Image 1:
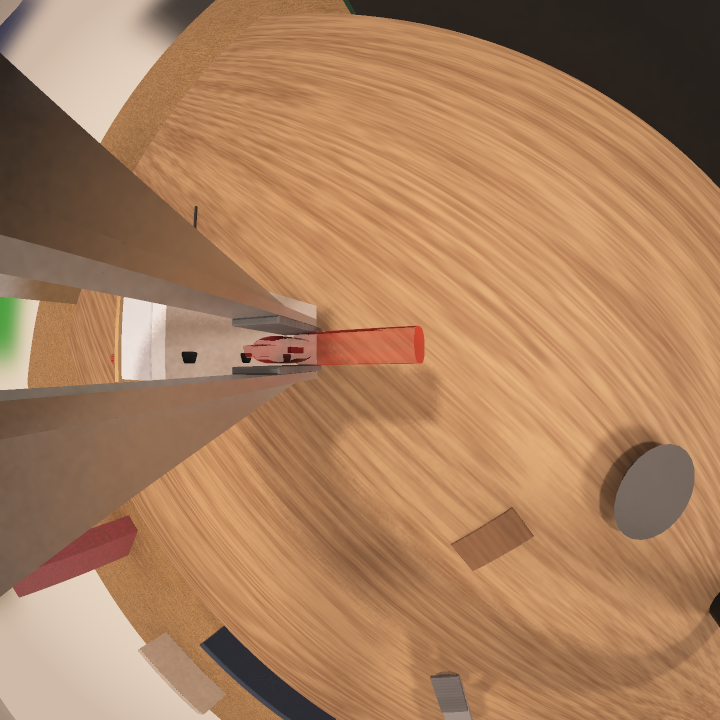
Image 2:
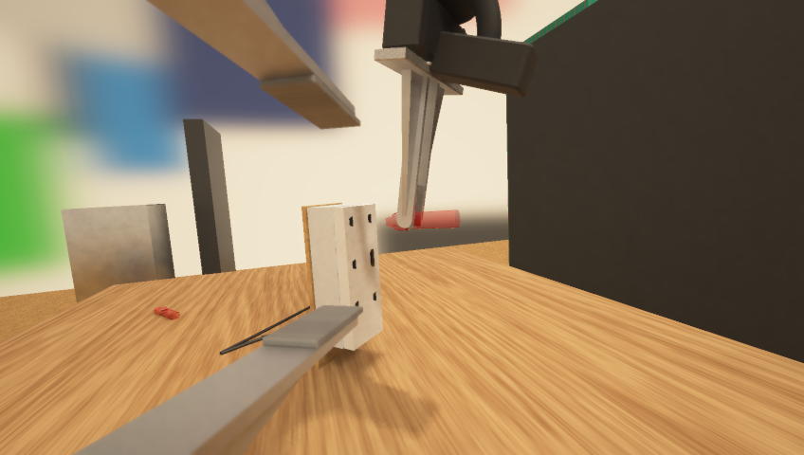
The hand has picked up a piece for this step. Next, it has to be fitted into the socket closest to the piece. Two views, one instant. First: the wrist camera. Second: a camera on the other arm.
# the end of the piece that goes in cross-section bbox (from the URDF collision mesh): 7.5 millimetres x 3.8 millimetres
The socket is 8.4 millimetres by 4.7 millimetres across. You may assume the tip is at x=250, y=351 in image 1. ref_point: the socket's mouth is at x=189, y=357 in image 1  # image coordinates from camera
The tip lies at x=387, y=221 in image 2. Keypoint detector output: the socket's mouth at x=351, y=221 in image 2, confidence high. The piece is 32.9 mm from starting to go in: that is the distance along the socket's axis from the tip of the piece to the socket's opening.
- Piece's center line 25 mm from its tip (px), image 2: x=416, y=220
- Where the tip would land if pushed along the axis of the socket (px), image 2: x=352, y=221
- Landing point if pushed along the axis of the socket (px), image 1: x=189, y=354
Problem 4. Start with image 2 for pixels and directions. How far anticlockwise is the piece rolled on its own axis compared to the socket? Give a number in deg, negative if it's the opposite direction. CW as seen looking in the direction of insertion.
-0.4
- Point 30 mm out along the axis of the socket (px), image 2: x=382, y=221
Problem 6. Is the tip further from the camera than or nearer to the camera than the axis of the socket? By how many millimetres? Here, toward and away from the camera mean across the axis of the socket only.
1.4 mm further
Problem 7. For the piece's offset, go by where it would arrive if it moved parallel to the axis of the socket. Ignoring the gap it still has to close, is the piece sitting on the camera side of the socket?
No
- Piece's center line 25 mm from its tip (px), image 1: x=313, y=348
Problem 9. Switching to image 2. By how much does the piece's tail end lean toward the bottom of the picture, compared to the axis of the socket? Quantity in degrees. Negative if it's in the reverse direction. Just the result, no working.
-2.2
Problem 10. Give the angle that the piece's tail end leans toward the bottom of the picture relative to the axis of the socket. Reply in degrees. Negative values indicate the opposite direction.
-2.2
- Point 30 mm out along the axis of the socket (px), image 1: x=243, y=356
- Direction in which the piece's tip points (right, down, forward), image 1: [-0.92, 0.02, 0.40]
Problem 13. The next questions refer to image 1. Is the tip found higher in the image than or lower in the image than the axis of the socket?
Higher
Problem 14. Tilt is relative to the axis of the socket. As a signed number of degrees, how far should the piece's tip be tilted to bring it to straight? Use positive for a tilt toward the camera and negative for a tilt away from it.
+2.2°
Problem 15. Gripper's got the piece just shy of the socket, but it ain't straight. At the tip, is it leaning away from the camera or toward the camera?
Away
